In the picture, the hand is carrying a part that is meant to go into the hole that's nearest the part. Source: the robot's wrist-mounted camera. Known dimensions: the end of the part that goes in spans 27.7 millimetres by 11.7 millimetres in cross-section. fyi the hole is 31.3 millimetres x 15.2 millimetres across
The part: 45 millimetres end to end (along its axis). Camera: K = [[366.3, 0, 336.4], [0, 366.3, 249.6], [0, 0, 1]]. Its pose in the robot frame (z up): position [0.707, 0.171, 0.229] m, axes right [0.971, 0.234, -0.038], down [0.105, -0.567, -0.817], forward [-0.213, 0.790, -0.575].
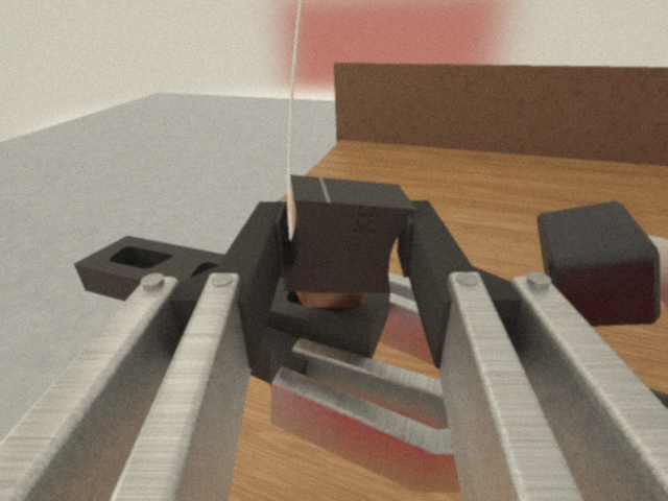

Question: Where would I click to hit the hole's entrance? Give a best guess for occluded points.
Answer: (321, 296)
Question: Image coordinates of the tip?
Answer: (330, 297)
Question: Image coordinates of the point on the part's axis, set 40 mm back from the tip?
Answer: (348, 204)
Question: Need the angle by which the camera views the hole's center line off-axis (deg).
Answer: 54°
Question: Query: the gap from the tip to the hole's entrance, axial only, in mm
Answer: 4.7 mm
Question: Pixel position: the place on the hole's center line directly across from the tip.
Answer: (321, 287)
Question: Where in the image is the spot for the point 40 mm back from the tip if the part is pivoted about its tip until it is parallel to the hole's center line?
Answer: (327, 199)
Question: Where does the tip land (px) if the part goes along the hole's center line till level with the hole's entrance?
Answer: (330, 307)
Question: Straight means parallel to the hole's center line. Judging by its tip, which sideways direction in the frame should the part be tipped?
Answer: Right
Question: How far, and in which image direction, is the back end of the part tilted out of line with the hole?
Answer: 10° to the right
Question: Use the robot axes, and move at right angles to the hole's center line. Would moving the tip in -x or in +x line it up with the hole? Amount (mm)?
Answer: -x, 5.2 mm
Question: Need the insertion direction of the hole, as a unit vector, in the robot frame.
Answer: [0.00, -0.10, -0.99]
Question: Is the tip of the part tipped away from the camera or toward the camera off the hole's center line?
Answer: Away
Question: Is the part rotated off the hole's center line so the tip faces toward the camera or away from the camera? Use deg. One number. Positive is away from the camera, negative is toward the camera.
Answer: 4
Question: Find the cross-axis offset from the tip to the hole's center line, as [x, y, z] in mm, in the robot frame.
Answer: [-5.2, 5.9, -0.6]
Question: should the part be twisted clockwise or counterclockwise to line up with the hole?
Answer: clockwise
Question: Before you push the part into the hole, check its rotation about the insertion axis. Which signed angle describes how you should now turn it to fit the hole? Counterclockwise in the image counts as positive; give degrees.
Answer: -30°
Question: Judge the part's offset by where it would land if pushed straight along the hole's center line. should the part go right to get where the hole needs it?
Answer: no
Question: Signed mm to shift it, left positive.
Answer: 3.4 mm
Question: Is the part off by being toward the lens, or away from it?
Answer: Toward the lens, 7.1 mm.
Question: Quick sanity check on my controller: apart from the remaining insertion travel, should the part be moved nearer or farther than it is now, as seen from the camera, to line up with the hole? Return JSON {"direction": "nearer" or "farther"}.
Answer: {"direction": "farther"}
